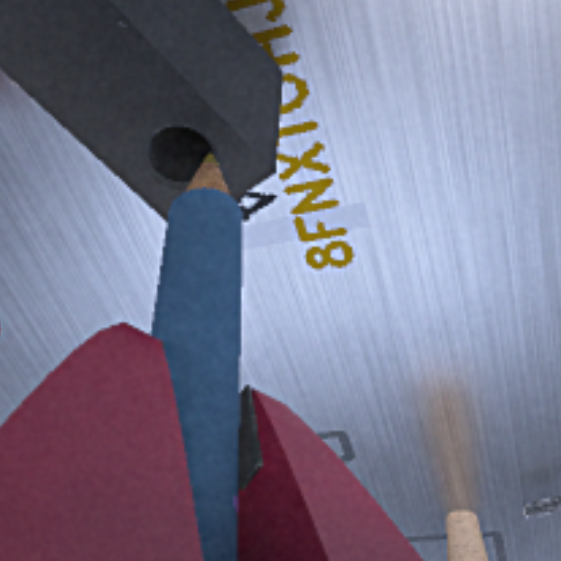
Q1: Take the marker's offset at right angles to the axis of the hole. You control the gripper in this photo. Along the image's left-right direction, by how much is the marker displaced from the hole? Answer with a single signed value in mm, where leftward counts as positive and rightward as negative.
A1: -6.5 mm
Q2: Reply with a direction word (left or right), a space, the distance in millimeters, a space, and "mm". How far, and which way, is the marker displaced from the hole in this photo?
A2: right 6.5 mm
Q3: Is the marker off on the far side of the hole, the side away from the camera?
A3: No
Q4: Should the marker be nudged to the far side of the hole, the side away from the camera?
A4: Yes
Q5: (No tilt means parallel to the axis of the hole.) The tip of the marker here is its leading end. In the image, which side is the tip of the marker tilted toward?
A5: Left
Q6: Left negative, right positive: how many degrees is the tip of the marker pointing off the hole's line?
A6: -3°
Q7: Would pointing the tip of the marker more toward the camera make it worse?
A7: No
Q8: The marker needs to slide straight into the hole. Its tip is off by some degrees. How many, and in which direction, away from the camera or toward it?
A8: 3 degrees, away from the camera.
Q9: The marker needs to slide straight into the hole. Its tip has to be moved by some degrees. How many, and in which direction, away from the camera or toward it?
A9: 3 degrees, toward the camera.
